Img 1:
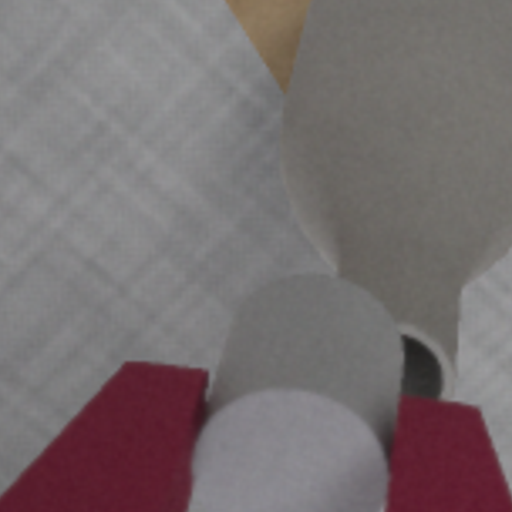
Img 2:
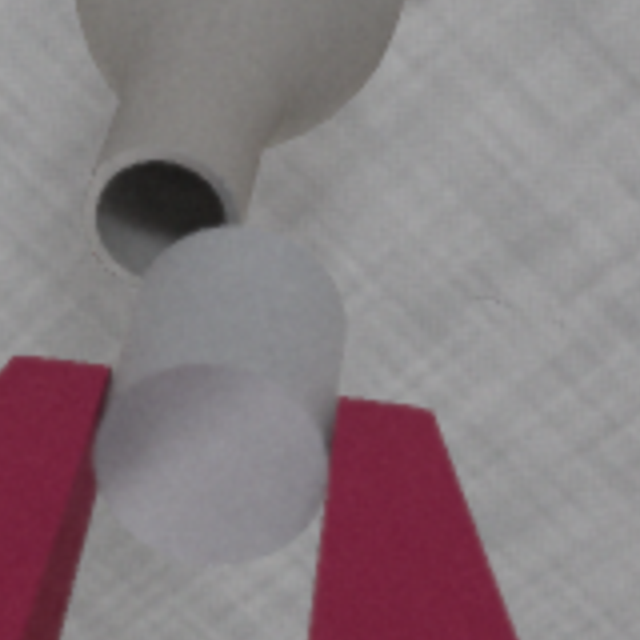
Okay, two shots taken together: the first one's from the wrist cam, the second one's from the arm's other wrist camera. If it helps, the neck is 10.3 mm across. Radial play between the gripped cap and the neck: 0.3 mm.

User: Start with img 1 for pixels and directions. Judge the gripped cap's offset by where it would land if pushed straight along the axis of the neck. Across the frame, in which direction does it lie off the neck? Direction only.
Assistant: left
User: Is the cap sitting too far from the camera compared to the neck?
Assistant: No
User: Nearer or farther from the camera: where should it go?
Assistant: farther
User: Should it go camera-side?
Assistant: No.
